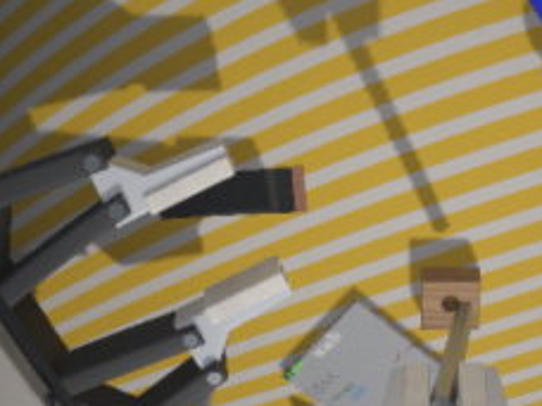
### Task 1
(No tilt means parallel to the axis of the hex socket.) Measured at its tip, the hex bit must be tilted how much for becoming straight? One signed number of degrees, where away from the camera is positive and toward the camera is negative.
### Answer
-10°
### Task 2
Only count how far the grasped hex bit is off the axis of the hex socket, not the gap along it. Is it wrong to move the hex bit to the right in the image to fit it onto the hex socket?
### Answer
Yes
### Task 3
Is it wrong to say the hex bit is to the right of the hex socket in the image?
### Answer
No
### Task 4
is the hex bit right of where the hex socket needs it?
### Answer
yes
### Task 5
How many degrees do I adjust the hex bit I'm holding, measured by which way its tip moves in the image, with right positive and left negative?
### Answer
-7°
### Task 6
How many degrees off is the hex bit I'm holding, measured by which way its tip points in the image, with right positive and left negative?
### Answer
7°
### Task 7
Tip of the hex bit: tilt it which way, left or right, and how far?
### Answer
7° to the left
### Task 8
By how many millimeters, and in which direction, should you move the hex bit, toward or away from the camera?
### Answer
2.4 mm away from the camera
